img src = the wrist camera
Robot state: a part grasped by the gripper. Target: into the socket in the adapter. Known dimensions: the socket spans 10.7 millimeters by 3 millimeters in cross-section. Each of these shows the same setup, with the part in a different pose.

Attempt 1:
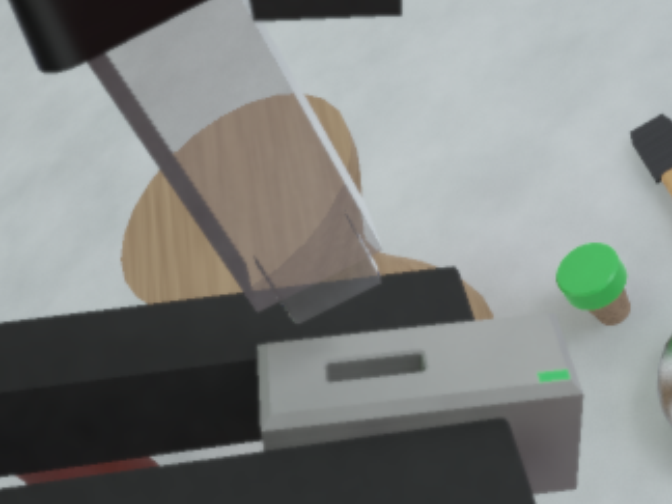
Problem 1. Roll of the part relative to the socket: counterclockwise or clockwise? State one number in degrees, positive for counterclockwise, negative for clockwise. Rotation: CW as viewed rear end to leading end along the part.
7
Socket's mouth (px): (374, 365)
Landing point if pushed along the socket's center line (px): (342, 352)
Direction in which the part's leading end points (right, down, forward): [0.38, 0.71, 0.59]

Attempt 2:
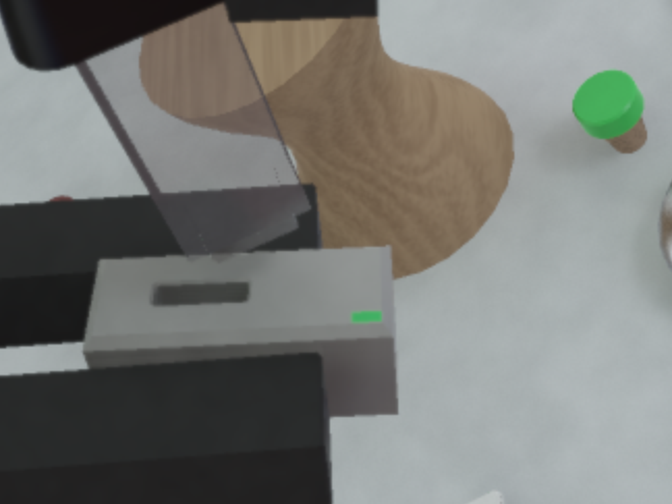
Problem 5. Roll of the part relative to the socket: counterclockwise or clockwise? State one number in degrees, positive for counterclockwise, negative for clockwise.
20
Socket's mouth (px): (200, 292)
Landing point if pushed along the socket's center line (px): (257, 258)
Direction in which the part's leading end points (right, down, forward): [0.17, 0.57, 0.80]

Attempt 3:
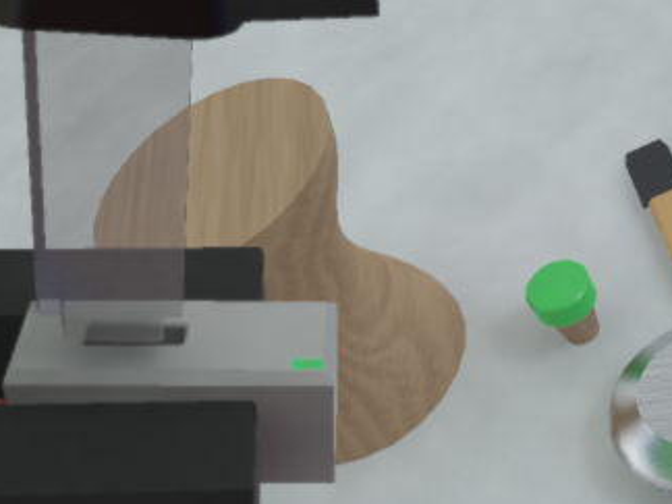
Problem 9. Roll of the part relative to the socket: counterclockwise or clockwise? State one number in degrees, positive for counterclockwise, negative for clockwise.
6
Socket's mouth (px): (134, 333)
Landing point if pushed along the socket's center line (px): (115, 343)
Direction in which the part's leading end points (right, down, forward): [-0.14, 0.80, 0.58]
